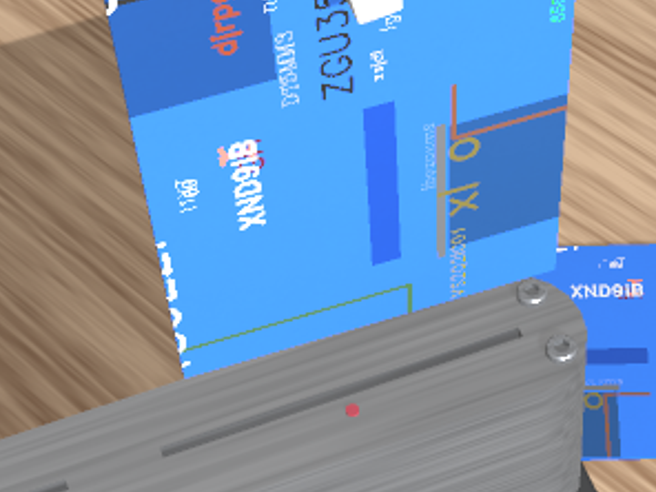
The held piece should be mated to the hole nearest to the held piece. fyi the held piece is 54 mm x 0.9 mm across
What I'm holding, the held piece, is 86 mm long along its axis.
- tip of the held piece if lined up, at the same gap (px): (335, 332)
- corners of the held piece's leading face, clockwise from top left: (192, 371), (543, 268), (546, 273), (194, 376)
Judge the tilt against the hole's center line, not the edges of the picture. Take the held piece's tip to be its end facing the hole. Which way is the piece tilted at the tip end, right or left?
Left
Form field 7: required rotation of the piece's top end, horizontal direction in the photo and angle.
Left, 2°
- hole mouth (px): (343, 391)
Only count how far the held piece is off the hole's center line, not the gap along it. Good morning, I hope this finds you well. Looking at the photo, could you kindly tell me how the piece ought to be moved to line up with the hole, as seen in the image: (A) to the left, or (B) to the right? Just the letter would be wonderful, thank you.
A
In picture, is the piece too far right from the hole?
Yes
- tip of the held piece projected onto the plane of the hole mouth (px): (379, 380)
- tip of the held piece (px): (372, 321)
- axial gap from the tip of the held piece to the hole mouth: 14.1 mm
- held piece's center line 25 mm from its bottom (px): (365, 199)
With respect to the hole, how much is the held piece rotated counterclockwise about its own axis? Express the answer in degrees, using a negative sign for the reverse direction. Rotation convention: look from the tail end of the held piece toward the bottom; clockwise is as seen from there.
-1
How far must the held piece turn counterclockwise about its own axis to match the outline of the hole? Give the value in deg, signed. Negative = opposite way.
1
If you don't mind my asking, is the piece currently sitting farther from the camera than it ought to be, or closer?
farther
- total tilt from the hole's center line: 2°
